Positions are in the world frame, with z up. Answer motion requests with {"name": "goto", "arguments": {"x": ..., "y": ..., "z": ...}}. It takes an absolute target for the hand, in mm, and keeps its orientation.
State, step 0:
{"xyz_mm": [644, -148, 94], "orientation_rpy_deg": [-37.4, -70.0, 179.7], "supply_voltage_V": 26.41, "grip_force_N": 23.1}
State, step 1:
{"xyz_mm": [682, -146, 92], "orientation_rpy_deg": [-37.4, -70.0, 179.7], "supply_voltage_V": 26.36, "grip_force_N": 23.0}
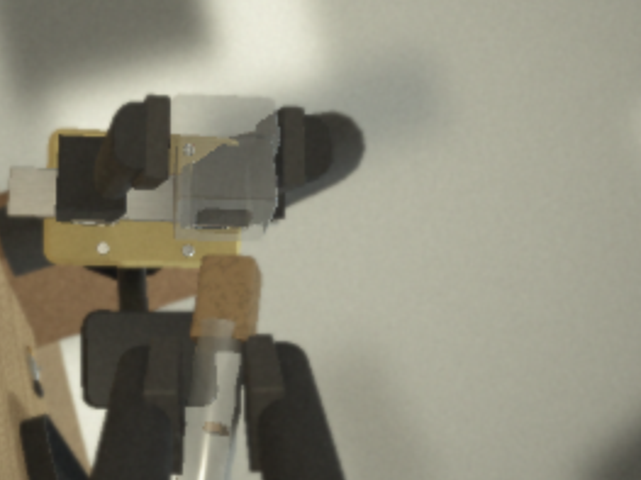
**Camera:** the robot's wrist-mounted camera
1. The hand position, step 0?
[644, -148, 94]
